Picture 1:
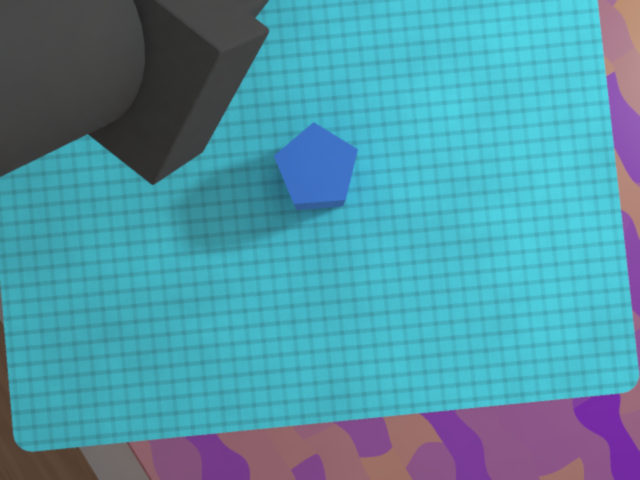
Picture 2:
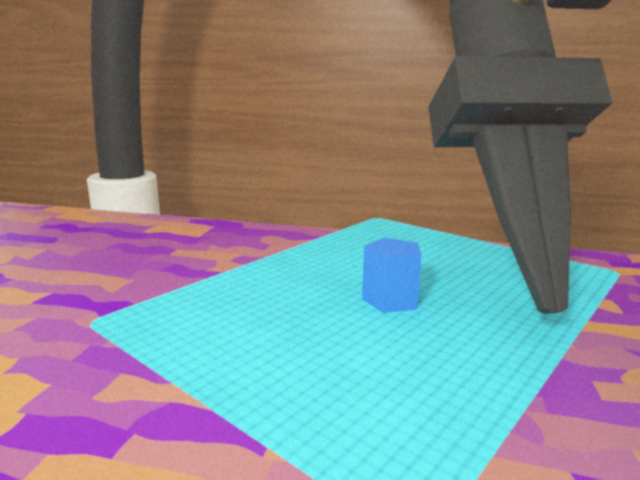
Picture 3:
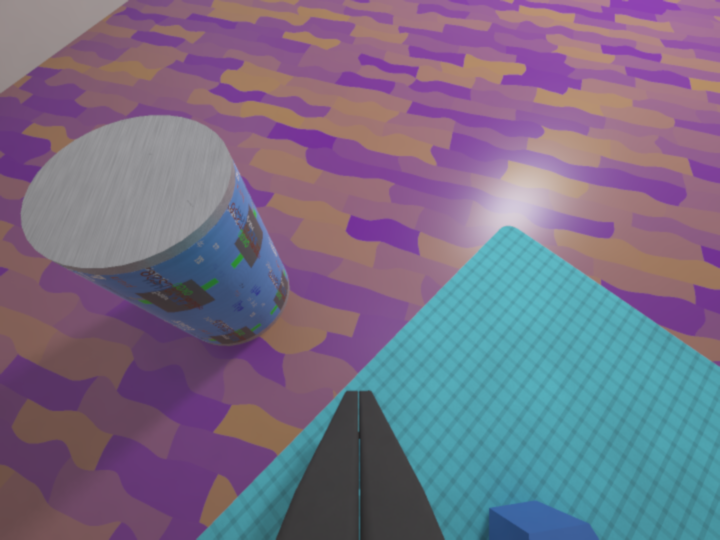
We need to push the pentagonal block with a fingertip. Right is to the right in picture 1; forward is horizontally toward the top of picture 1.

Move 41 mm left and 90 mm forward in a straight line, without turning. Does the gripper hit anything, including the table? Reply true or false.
true
